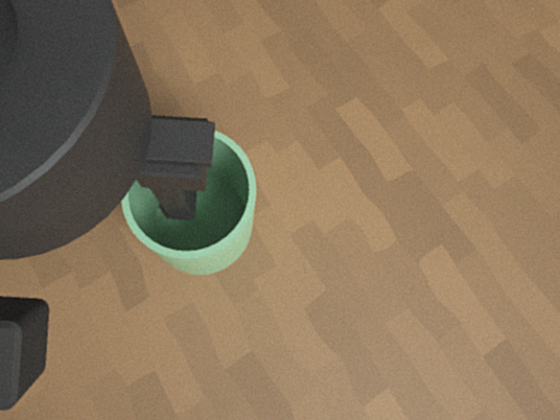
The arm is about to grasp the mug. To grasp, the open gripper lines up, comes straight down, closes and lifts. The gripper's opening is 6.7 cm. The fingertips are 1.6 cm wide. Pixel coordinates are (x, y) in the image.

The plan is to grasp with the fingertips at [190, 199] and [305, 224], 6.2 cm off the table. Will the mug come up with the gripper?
Yes.
